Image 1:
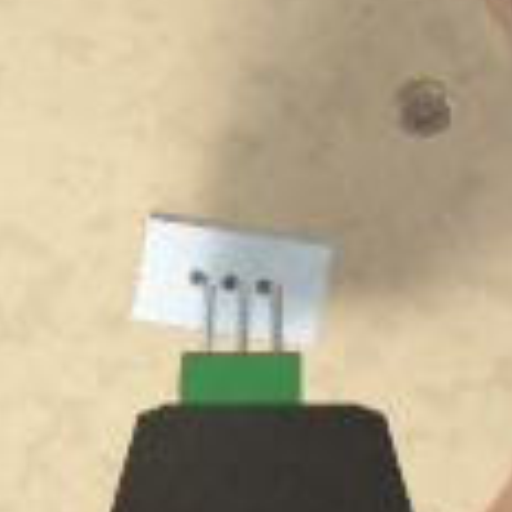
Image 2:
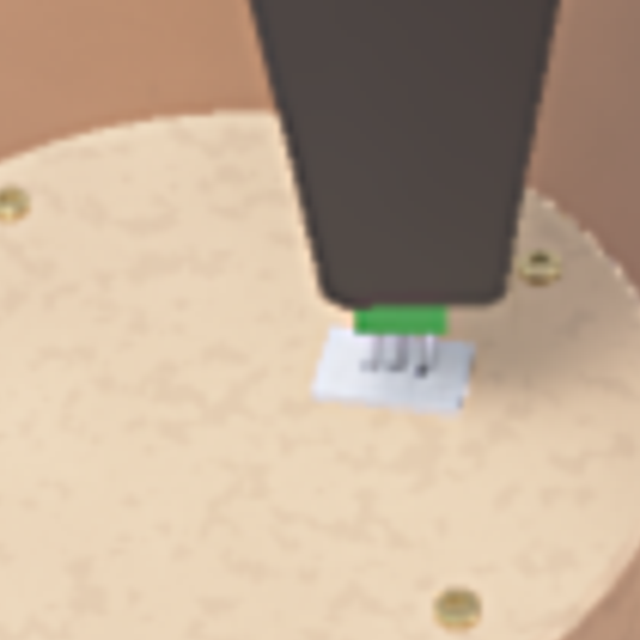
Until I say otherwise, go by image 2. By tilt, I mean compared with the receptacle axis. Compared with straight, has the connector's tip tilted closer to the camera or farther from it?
Farther from the camera.
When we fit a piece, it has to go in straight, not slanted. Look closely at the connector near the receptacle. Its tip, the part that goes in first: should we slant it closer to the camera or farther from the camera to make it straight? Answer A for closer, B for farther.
A
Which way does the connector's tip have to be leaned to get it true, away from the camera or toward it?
Toward
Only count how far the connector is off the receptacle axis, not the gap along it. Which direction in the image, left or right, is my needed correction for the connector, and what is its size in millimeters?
Left, 0.8 mm
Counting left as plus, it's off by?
-0.8 mm
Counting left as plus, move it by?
0.8 mm
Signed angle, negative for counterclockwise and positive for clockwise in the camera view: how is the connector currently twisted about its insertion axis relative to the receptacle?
-10°
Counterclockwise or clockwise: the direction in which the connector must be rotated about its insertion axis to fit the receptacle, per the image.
clockwise
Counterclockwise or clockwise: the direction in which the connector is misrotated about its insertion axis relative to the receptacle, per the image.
counterclockwise
